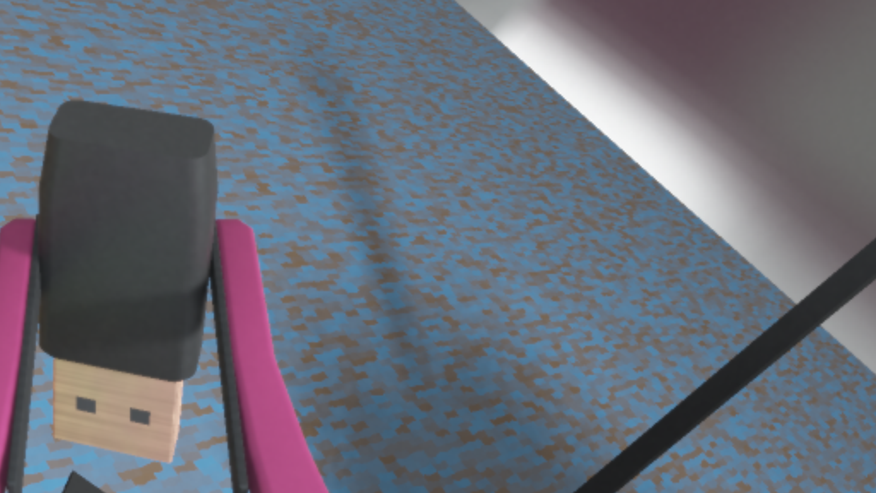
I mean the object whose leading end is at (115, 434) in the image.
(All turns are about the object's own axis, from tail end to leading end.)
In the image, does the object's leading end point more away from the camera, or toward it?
away

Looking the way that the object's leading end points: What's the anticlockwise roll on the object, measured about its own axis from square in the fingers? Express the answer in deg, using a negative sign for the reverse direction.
-12

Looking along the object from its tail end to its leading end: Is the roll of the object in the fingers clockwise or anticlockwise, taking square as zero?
clockwise
